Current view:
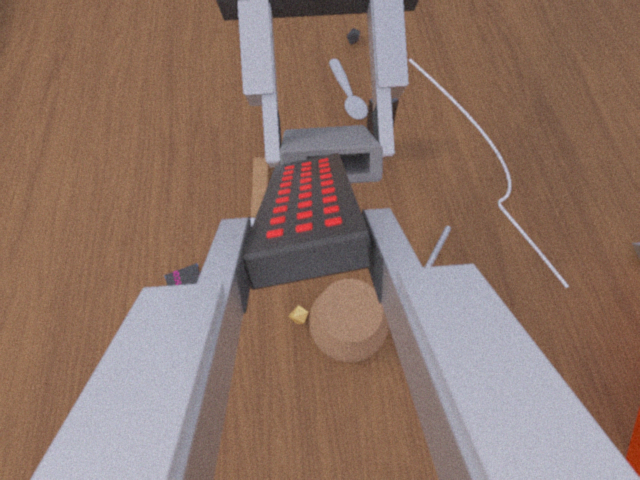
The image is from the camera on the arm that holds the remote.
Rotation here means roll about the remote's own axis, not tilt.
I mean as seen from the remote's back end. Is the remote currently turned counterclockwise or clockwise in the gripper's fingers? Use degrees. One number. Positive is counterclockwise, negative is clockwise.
8.6
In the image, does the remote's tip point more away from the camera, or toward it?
Away
